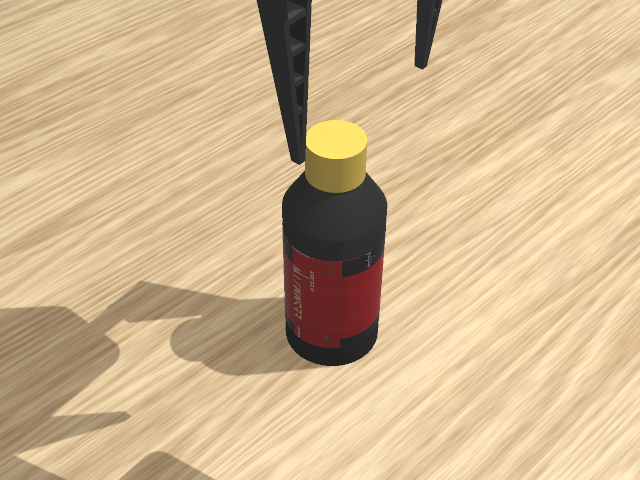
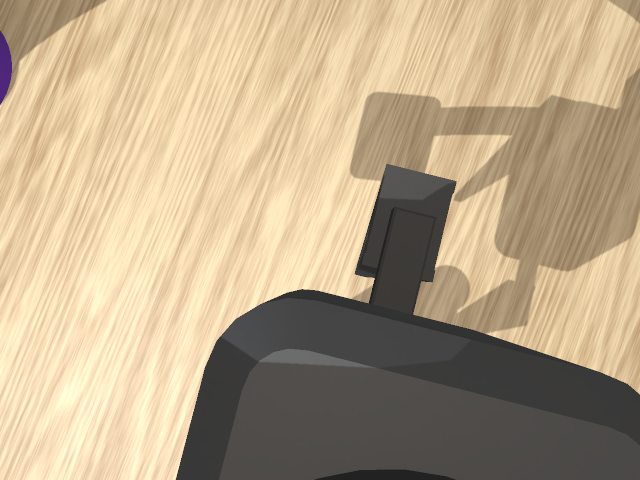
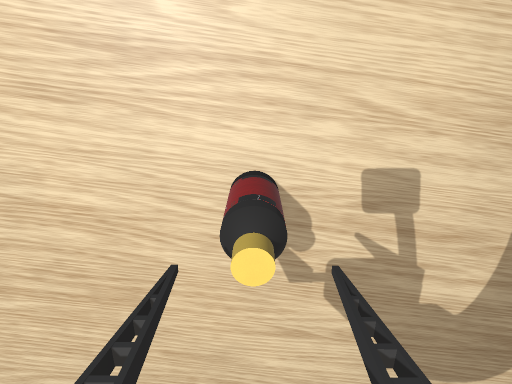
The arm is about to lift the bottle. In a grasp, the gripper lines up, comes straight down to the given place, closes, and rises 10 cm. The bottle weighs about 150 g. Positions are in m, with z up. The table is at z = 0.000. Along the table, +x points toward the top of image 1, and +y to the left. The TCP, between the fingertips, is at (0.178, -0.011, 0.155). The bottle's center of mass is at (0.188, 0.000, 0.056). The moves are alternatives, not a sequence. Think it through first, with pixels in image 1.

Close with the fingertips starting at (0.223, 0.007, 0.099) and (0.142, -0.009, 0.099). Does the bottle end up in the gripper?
Open fingertips: (320, 147) and (356, 264)
Their height above the table: 0.099 m
Way in: clear.
The fingers overlap it by 0.033 m from their tips.
Width at the pads: 0.041 m
Once gripped, the pads press on it about 30° from head-on.
Weight: about 150 g
Center of mass: (333, 257), 0.000 m horizontally from the middle of where it's gripped
The pads can hold that.
Answer: Yes.

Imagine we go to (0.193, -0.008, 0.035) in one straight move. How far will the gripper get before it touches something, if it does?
Path of the gripper's tip: (363, 110) to (347, 280)
Height above the table: 0.155 m to 0.035 m
Nothing is in the way.
Answer: All the way

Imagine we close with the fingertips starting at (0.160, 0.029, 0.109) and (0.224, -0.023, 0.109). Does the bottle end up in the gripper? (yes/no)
Open fingertips: (270, 218) and (380, 129)
Their height above the table: 0.109 m
Way in: clear.
The fingers overlap it by 0.022 m from their tips.
Width at the pads: 0.027 m
Once gripped, the pads press on it about 5° from head-on.
Weight: about 150 g
Center of mass: (333, 257), 0.005 m horizontally from the middle of where it's gripped
The pads can hold that.
Answer: yes

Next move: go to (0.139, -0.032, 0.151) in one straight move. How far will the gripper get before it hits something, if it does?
Path of the gripper's tip: (363, 110) to (420, 178)
Height above the table: 0.155 m to 0.151 m
Nothing is in the way.
Answer: All the way

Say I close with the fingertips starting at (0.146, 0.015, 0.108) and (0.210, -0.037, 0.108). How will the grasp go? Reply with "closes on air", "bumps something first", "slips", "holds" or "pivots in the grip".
Open fingertips: (301, 242) and (410, 150)
Their height above the table: 0.108 m
Way in: clear.
The fingers overlap it by 0.024 m from their tips.
They meet a corner or a slope.
That's too steep for friction to hold.
Answer: slips

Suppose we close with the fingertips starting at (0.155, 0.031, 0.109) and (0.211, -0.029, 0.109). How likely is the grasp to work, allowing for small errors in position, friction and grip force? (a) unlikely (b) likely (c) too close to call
Open fingertips: (266, 226) and (394, 146)
Their height above the table: 0.109 m
Way in: clear.
The fingers overlap it by 0.022 m from their tips.
Width at the pads: 0.030 m
Once gripped, the pads press on it about 15° from head-on.
Weight: about 150 g
Center of mass: (333, 257), 0.003 m horizontally from the middle of where it's gripped
The pads can hold that.
Answer: b
